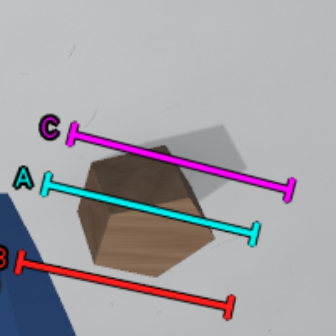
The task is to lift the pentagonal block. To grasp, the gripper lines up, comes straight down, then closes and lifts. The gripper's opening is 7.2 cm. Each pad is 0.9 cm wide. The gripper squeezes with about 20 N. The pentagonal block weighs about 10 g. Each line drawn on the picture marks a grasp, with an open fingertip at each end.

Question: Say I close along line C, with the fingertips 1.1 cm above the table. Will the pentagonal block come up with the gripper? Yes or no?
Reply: No
